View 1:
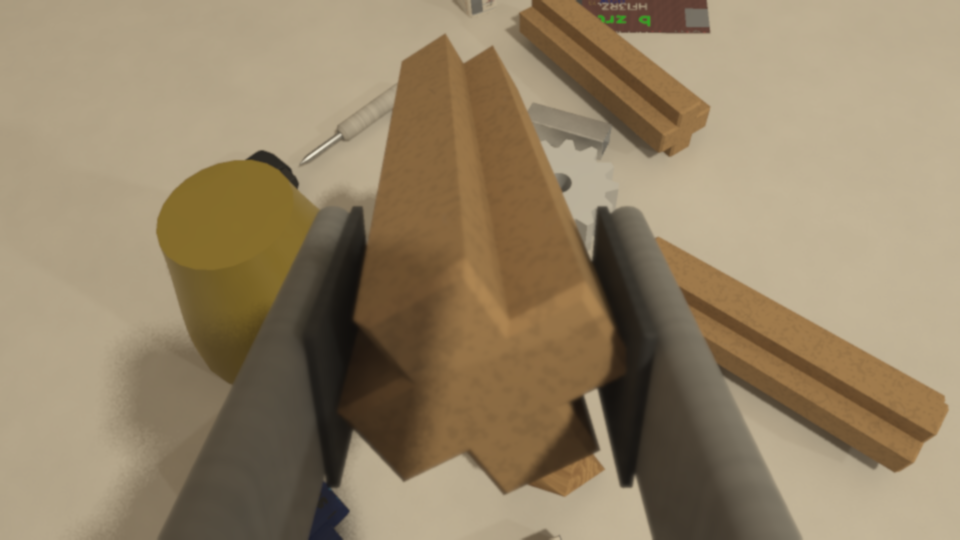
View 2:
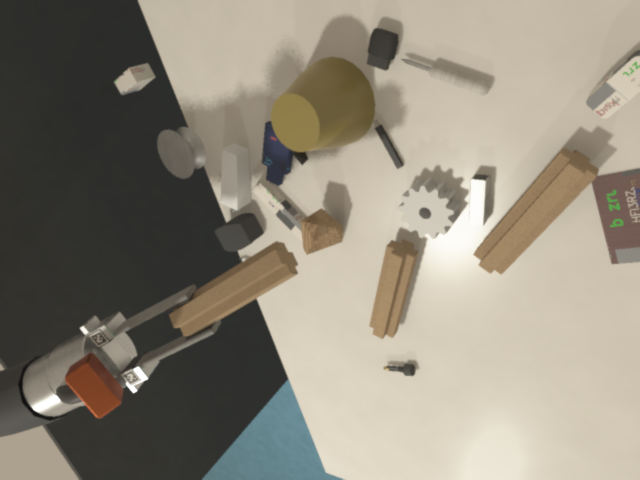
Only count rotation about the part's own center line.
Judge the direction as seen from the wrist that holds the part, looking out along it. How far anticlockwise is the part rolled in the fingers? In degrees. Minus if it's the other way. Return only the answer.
31
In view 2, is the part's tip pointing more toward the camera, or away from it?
Toward
